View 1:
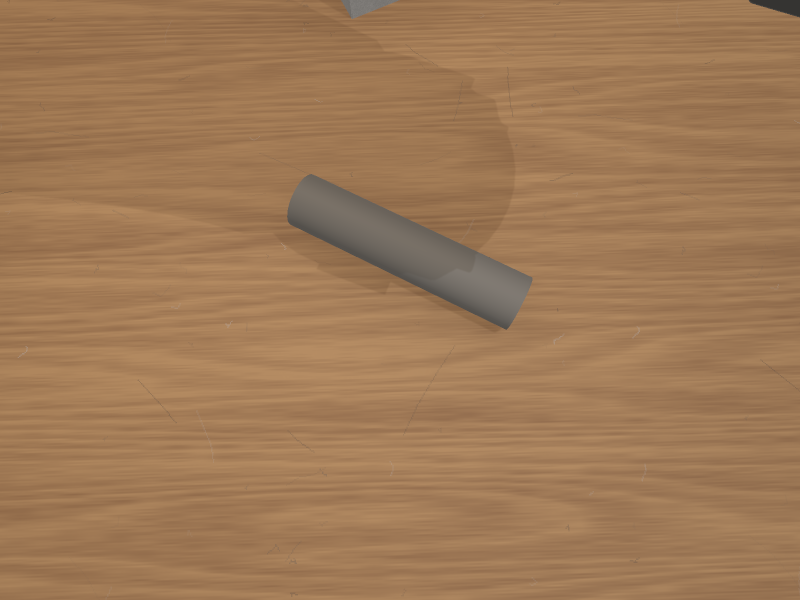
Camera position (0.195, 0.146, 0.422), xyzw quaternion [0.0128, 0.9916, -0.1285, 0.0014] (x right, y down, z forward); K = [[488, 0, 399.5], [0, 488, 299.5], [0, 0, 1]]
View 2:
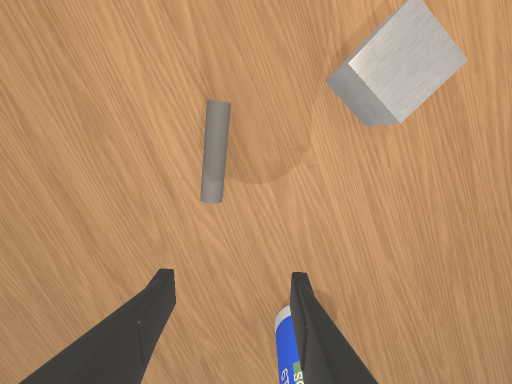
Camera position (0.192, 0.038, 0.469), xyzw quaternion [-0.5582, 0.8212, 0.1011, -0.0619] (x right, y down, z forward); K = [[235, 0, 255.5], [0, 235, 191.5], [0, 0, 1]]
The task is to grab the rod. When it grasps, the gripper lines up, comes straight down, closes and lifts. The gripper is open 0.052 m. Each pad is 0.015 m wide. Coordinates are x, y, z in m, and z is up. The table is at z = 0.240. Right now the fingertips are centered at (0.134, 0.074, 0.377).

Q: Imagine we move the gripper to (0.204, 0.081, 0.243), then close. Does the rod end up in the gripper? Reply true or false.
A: true
